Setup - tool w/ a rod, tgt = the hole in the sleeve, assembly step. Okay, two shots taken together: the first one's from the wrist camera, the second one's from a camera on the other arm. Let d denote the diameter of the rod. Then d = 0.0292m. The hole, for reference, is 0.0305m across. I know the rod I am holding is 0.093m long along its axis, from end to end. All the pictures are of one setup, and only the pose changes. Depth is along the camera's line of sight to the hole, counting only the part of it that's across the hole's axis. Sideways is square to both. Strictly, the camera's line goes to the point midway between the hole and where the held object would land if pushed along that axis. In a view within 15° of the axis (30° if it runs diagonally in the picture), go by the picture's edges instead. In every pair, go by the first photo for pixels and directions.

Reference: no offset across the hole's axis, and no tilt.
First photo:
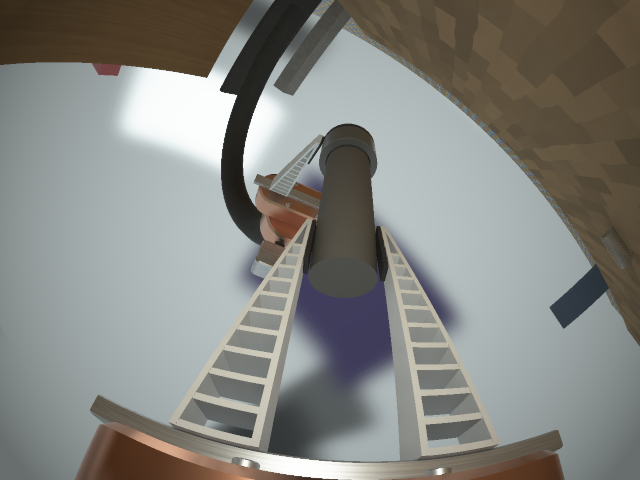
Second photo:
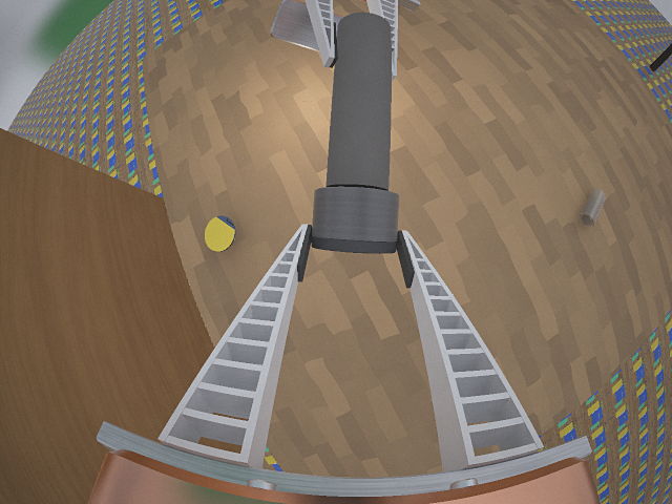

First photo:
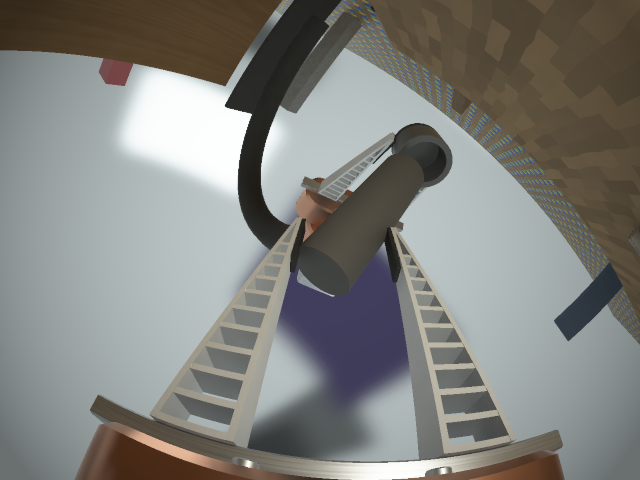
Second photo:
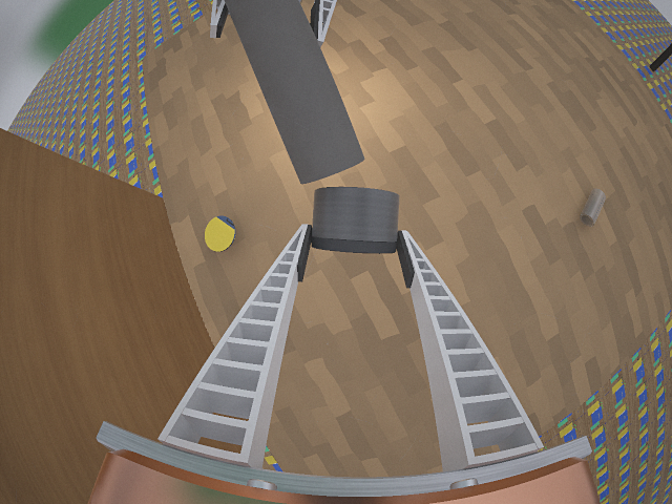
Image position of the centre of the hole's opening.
(425, 162)
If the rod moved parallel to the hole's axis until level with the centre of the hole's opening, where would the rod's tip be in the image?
(401, 168)
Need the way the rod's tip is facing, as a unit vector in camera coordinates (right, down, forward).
[0.57, -0.61, 0.54]

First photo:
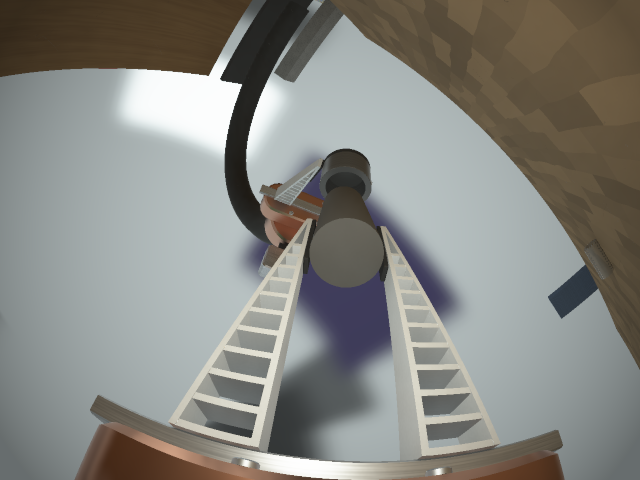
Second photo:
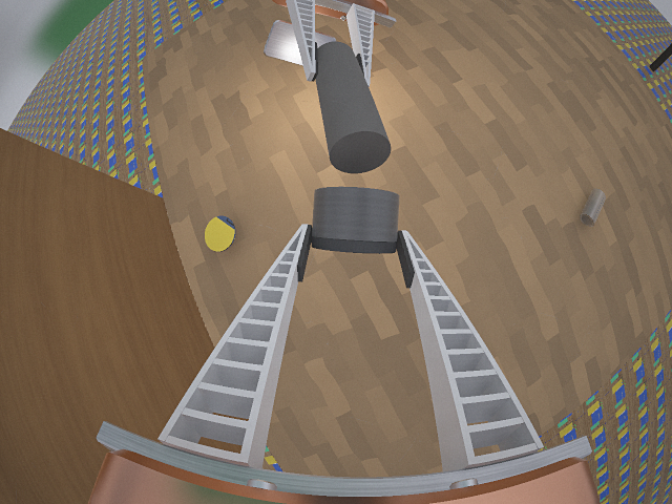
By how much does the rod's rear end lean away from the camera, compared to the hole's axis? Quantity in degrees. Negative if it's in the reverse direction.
-31
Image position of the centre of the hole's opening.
(345, 188)
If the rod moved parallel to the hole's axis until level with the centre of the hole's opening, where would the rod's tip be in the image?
(344, 190)
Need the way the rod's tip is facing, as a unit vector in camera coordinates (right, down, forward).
[0.07, -0.32, 0.95]
